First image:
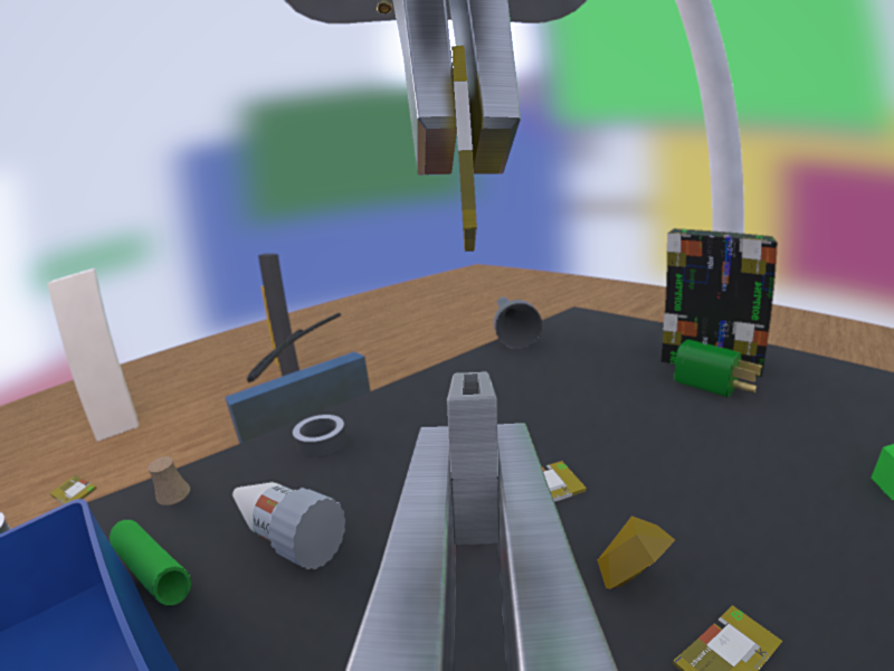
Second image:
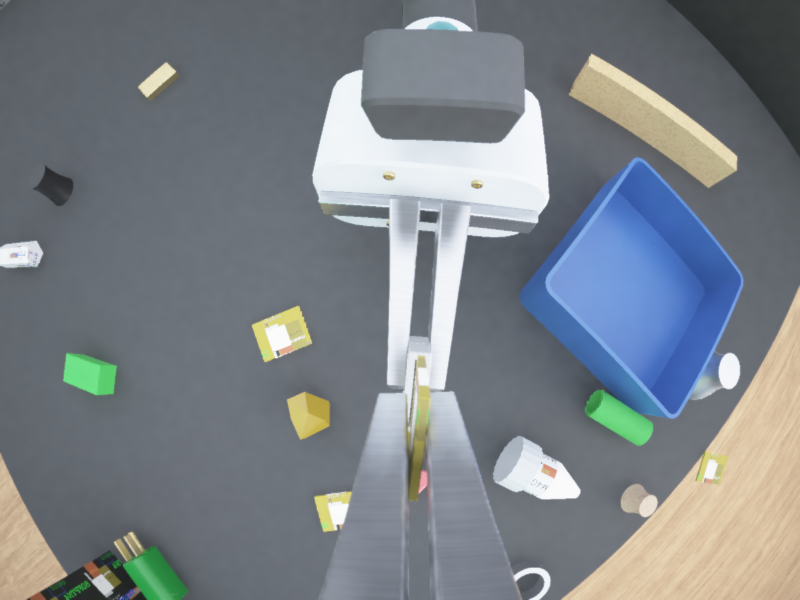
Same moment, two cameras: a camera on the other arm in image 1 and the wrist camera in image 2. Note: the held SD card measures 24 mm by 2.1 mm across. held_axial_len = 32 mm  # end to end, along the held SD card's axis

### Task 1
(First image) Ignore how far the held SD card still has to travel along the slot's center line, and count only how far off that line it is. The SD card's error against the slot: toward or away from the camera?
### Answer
Toward

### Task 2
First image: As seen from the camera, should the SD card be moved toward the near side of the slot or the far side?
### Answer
far

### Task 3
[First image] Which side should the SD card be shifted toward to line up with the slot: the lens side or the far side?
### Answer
the far side

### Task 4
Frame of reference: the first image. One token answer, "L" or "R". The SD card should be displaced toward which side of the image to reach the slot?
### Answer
L

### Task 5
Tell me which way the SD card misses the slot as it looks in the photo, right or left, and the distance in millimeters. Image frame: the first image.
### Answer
Right, 1.0 millimeters

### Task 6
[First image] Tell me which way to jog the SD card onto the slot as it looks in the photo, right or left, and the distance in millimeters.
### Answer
Left, 1.0 millimeters
